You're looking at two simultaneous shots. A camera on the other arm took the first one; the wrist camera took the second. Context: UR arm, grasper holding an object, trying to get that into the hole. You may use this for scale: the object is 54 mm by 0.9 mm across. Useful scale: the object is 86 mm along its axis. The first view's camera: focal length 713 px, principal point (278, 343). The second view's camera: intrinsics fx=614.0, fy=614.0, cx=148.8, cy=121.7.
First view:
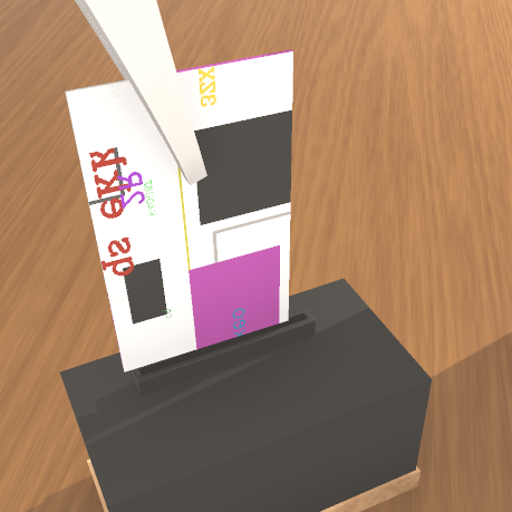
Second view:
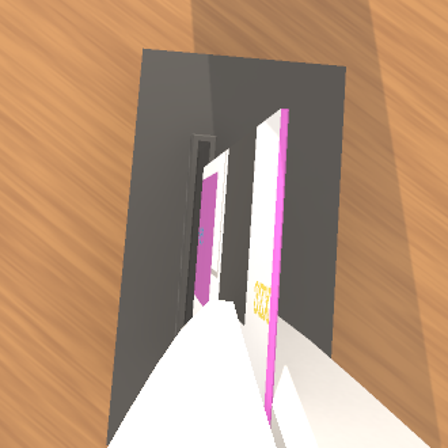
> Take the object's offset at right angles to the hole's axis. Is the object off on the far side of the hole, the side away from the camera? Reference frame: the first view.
No
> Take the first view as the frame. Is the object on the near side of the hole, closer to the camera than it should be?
Yes
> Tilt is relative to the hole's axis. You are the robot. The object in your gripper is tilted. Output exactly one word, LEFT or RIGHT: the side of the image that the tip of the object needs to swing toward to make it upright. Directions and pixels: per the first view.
RIGHT
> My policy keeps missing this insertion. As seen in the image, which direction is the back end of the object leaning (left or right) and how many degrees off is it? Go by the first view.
Right, 2 degrees
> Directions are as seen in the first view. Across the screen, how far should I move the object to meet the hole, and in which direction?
5 mm to the right
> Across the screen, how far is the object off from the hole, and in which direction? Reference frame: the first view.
5 mm to the left
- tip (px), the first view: (209, 344)
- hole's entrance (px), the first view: (226, 343)
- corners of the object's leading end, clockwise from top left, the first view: (128, 369), (283, 320), (284, 322), (129, 371)
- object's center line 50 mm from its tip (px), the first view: (196, 206)
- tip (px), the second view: (197, 277)
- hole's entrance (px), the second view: (195, 252)
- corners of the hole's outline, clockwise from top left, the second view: (198, 140), (210, 141), (193, 369), (180, 367)
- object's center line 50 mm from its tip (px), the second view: (225, 306)
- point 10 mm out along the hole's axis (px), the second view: (199, 256)
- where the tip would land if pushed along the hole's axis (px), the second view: (196, 275)
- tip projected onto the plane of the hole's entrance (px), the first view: (209, 350)
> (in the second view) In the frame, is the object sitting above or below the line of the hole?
Below
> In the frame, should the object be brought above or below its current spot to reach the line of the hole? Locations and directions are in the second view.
Above
